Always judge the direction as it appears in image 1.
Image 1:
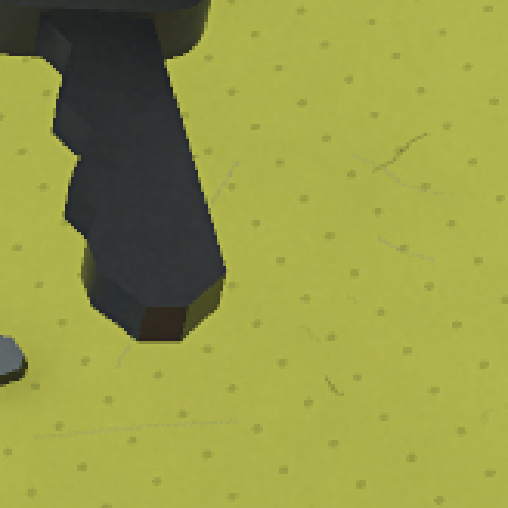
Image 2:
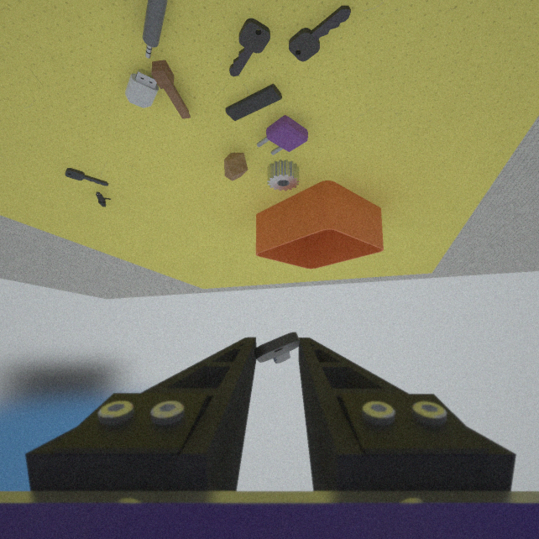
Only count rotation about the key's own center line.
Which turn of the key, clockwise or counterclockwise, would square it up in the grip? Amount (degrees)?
Counterclockwise, 22.9 degrees

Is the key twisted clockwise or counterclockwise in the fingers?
Clockwise
